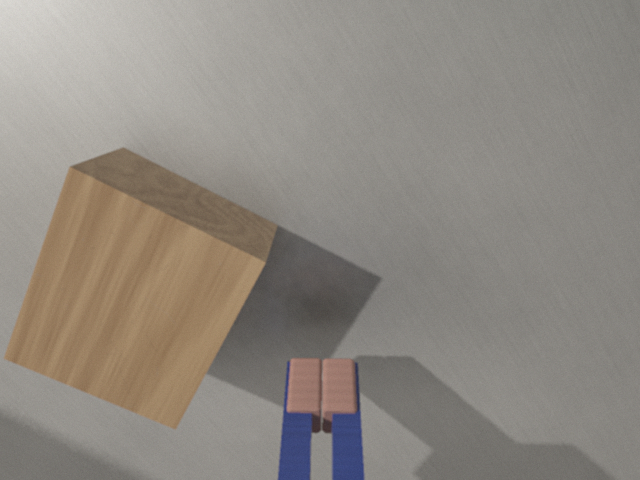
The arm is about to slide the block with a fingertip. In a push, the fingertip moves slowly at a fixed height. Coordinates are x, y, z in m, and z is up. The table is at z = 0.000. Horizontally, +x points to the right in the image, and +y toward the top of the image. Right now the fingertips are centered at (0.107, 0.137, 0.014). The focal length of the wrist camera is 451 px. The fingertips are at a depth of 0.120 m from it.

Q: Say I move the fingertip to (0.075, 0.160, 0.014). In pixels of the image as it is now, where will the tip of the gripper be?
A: (194, 291)

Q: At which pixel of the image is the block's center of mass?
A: (149, 287)

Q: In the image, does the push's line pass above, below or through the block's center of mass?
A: Above it

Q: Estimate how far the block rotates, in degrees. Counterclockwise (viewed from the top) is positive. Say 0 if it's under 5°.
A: 12
